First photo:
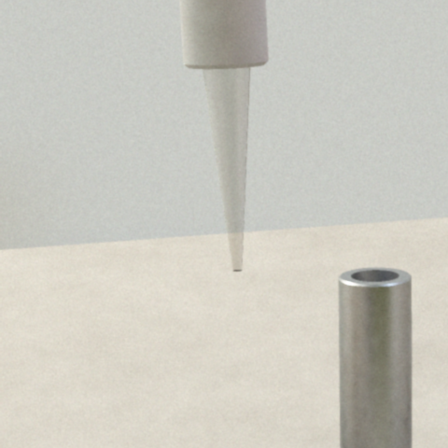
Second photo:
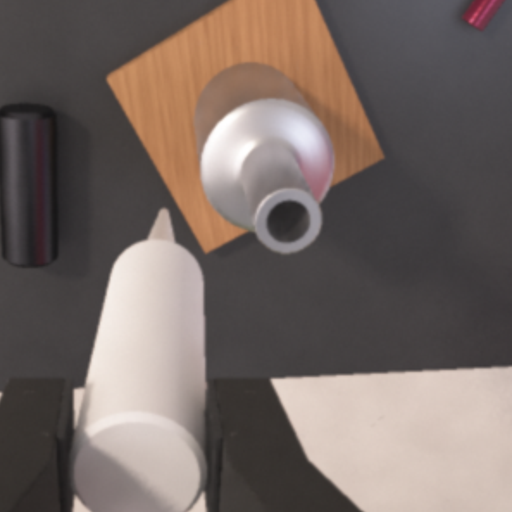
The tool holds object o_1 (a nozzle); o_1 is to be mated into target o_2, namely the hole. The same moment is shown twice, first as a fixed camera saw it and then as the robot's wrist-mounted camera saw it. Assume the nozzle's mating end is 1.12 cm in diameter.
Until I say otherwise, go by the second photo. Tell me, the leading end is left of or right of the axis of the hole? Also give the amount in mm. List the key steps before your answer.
Leading end at x=164, y=212, hole at x=288, y=221
Gap along the axis ≈ 1.4 mm
Pushed straight in, it lands at x=164, y=211
Its miss has a component of 119.7 px left
Scale that way ≈ 3.82 px/mm
Offset = 119.7 / 3.82 = 31.3 mm
So: 31.3 mm left
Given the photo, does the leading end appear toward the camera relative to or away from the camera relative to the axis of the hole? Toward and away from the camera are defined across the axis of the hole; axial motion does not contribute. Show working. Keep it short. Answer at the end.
The second photo: leading end at x=164, y=212, hole at x=288, y=221
The first photo: leading end at x=237, y=270, hole at x=375, y=275
Let g be the gap along the axis, d the offset away from the second photo's camera, and s the offset to the right in the second photo
s ≈ -31.3 mm
In the second photo it looks -14.8 mm out along the axis: 0.33 g + 0.92 d + 0.19 s = -14.8
In the first photo it looks 1.6 mm out along the axis: 0.97 g - 0.24 d + 0.07 s = 1.6
Solving: g = 1.4 mm, d = -10.1 mm
So: Toward
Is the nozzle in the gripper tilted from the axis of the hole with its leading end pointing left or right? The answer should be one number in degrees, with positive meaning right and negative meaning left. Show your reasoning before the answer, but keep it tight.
Leading end at x=164, y=212
50 mm back along its center line: x=156, y=284
If it were straight, that would be at x=163, y=284
The difference has a component of 6.7 px left
At about 4.7 px/mm, that's 6.7 / 4.7 = 1.4 mm
Its tail end leans asin(1.4 / 50) = 2° that way, so its leading end points right
So: 2
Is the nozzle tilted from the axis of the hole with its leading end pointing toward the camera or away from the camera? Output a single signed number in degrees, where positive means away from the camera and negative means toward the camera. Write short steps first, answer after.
If it were straight, the nozzle would be seen about 17° from end-on
It's seen about 17° from end-on
Its tail end leans 17 - 17 = 0°
So: 0
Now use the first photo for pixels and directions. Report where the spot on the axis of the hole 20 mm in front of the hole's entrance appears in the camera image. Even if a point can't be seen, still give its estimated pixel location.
x=374, y=194
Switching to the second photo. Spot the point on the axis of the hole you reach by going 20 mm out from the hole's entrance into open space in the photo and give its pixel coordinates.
x=298, y=247
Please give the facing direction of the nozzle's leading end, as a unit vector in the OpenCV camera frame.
[0.06, -0.48, 0.87]
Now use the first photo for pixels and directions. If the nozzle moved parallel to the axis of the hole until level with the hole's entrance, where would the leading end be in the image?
x=237, y=276
